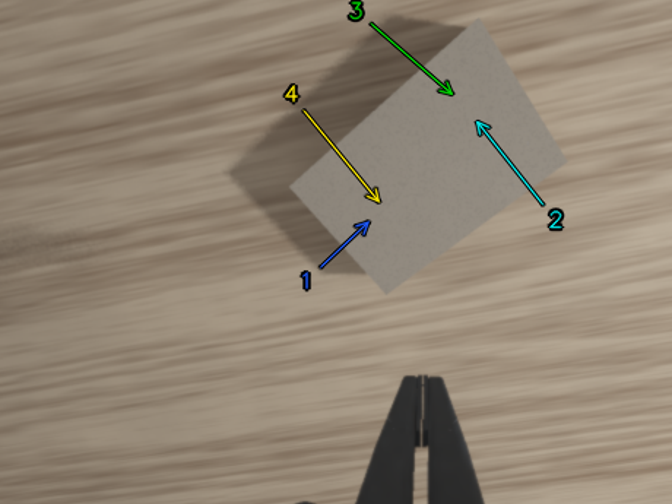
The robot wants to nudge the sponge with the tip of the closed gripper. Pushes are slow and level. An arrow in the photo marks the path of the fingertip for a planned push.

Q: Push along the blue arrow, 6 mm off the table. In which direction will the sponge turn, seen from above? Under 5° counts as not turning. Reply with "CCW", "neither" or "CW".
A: neither
